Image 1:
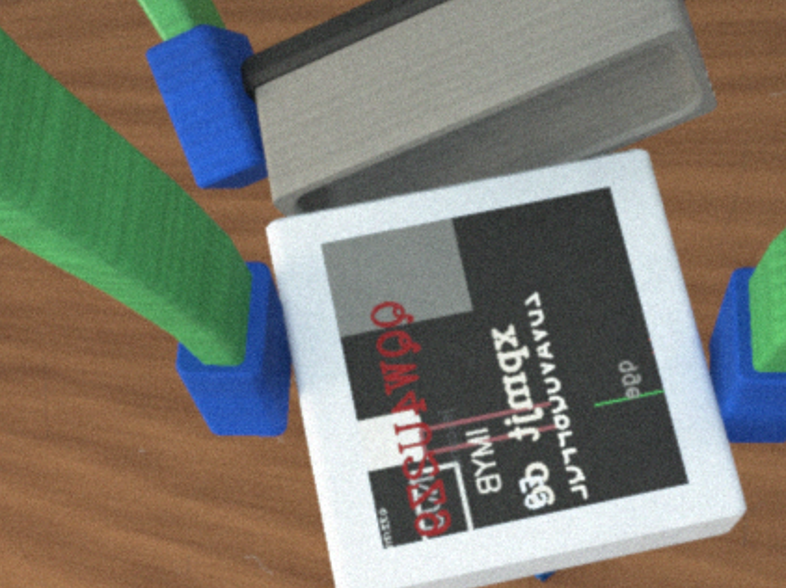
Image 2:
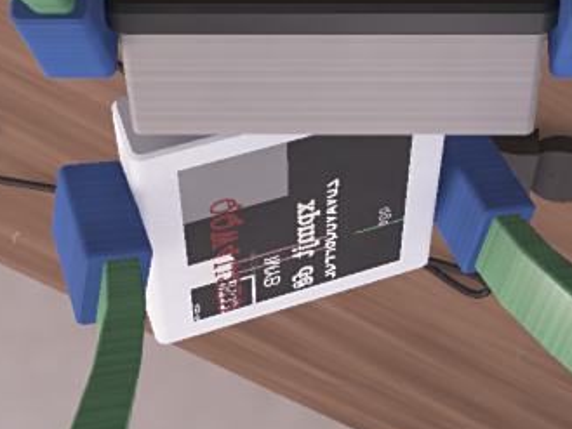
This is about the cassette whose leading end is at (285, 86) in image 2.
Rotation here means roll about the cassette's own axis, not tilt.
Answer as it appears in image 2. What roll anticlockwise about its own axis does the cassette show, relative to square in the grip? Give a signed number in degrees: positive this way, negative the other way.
1.5
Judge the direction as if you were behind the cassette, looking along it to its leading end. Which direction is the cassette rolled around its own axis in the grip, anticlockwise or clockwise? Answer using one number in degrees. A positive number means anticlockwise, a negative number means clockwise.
-1.5
